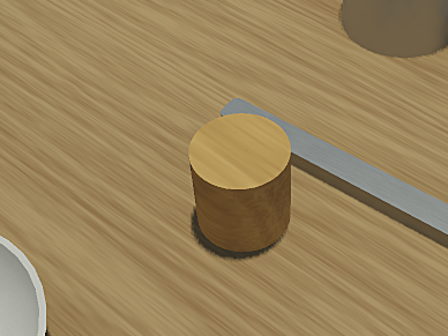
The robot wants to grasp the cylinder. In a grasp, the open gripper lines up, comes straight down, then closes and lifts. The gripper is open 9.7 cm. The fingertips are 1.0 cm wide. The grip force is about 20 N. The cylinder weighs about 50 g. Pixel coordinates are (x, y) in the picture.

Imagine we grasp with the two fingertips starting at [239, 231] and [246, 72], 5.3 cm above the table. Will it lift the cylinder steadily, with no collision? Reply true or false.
false
